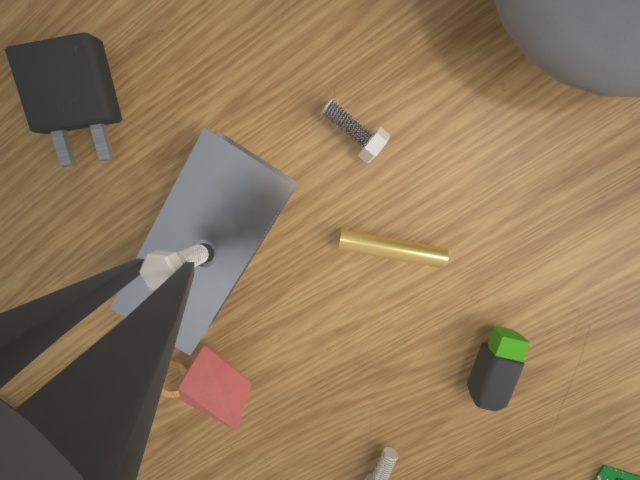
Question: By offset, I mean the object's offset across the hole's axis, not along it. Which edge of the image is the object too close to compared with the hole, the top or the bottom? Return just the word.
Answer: top
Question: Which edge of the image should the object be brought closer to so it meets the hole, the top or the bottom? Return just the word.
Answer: bottom
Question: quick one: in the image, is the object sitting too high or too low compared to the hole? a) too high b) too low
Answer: a
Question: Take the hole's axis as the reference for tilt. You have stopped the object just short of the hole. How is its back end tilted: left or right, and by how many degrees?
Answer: Left, 8°
